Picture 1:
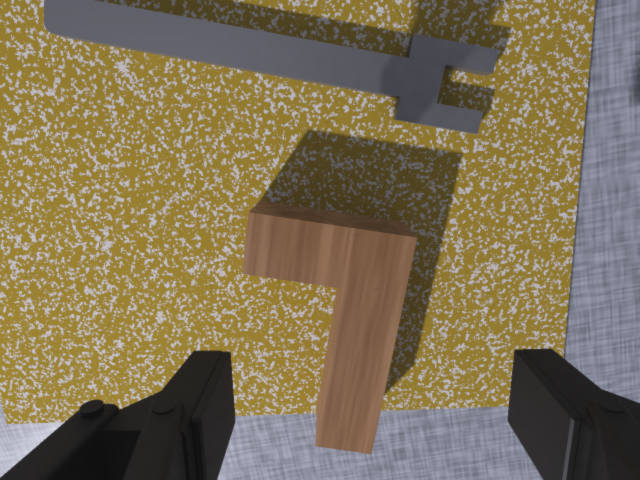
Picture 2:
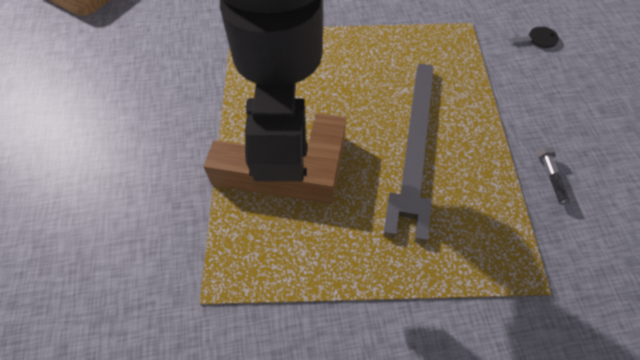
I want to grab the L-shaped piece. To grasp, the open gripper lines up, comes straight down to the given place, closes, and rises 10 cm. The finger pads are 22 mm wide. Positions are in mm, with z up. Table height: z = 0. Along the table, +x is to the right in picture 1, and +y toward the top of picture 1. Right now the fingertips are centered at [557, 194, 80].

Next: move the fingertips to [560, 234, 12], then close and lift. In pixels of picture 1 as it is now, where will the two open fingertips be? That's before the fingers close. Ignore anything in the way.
[271, 204] and [460, 202]

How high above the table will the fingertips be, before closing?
12 mm

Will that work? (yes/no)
no
